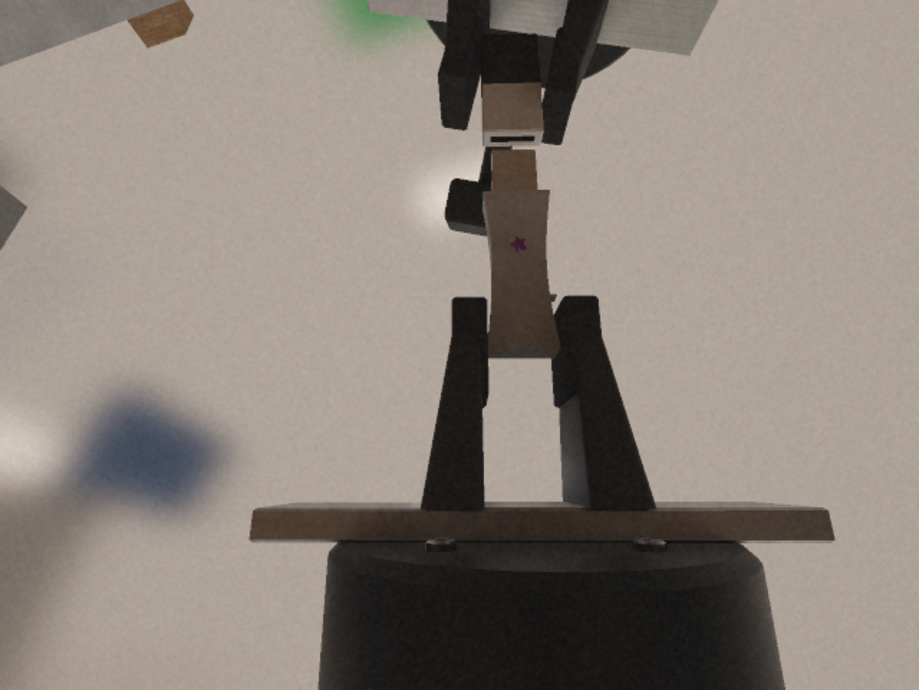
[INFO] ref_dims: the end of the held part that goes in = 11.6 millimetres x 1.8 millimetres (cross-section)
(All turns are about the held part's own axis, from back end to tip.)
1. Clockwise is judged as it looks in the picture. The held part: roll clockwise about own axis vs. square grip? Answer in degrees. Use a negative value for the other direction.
0
